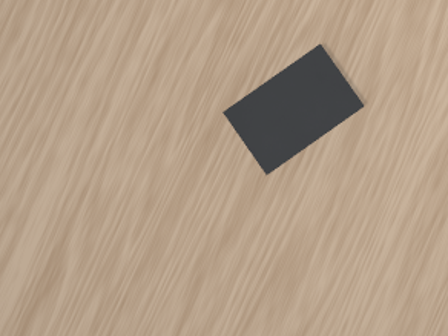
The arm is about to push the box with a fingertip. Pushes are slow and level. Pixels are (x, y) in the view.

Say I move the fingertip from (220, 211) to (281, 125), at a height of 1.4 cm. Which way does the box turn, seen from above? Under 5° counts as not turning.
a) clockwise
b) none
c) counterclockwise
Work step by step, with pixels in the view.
In the view, it goes mostly up.
The center of mass is at (293, 108).
The push's line passes through the center of mass.
Pushing up, through the center of mass, slides it with almost no turn.
Answer: b
